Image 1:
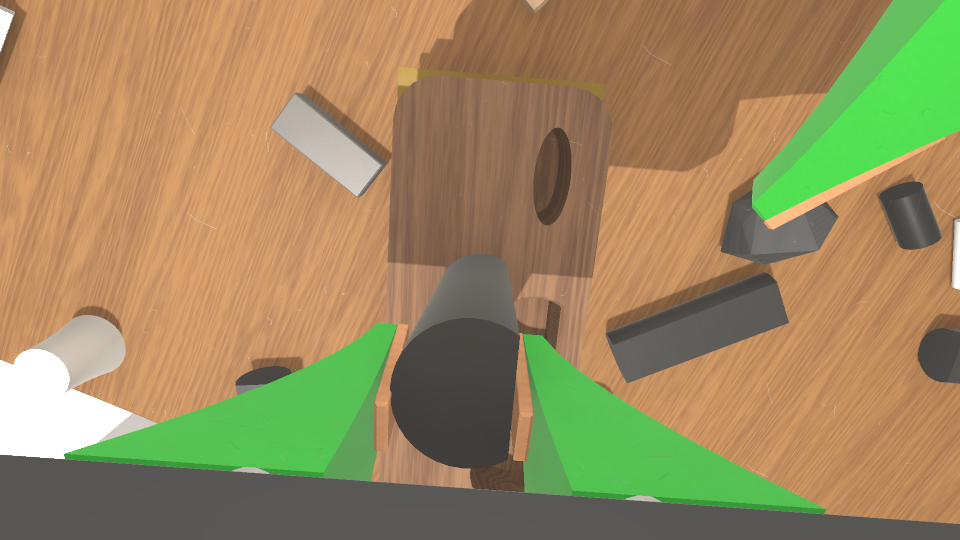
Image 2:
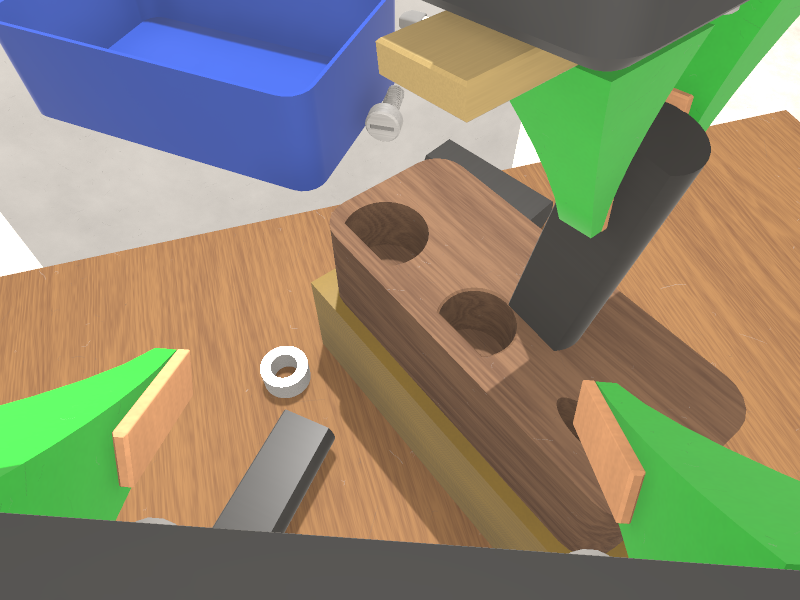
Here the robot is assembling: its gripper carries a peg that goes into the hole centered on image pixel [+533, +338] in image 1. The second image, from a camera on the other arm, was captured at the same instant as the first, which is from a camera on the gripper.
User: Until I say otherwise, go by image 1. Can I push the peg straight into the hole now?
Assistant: No. Swing the peg's tail end 6 degrees away from the viewer, pivoting on its leading end. Move the peg 13.9 mm to the right and 16.7 mm away from the viewer. Then slide it straight in.
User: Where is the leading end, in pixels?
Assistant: [479, 295]
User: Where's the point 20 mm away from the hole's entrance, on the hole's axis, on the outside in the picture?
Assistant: [541, 366]
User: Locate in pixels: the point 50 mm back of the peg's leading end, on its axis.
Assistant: [473, 346]
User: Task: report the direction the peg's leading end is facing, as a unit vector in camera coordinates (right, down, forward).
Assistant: [0.04, -0.16, 0.99]
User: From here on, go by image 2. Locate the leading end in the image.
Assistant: [545, 316]
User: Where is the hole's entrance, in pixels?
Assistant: [477, 320]
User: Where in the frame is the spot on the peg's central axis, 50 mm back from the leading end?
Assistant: [606, 211]
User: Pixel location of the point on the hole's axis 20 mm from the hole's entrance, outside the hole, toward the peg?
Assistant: [484, 282]
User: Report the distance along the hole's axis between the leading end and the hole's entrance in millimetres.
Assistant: 1.5 mm
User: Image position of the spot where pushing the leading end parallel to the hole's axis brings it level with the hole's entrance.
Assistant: [544, 318]
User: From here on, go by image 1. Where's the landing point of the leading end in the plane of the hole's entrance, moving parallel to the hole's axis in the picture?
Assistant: [479, 293]
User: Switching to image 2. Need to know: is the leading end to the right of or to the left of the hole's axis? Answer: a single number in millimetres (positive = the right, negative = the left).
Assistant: 20.3
